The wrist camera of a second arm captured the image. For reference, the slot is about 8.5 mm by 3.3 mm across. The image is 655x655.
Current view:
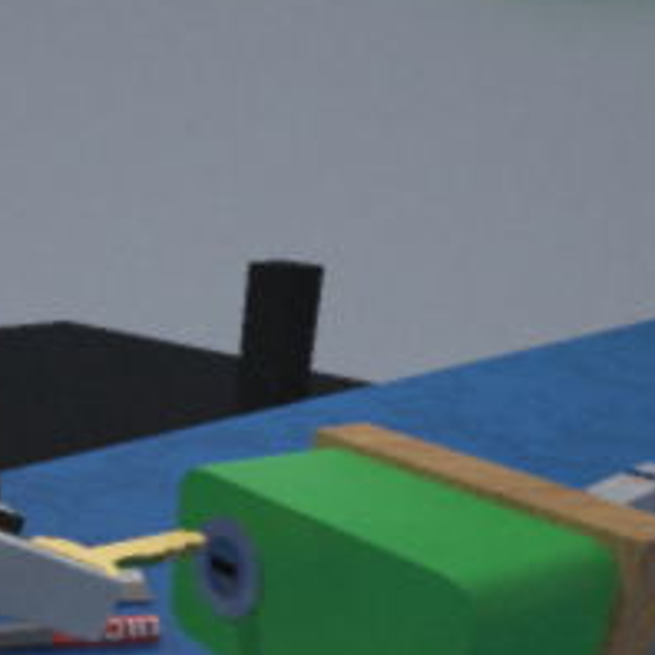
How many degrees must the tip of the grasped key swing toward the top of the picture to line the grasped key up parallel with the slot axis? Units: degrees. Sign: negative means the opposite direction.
-1
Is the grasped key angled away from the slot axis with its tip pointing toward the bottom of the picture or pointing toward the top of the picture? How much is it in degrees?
up, 1°
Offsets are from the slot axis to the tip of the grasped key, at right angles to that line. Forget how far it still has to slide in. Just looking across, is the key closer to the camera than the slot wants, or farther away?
closer
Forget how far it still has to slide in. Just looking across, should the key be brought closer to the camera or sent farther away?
farther away
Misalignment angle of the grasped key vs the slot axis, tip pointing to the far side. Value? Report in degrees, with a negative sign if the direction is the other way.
+2
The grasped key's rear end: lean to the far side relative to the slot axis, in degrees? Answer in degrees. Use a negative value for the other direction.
-2
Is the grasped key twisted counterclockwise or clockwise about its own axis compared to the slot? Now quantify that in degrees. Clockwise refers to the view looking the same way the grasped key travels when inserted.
Hard to tell from this view: probably between 10° clockwise and 25° counterclockwise. I'd look again from closer, or from another side.
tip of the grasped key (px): (200, 541)
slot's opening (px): (224, 567)
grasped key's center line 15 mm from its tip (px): (143, 553)
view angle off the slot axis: 53°
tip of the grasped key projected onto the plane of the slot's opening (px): (224, 536)
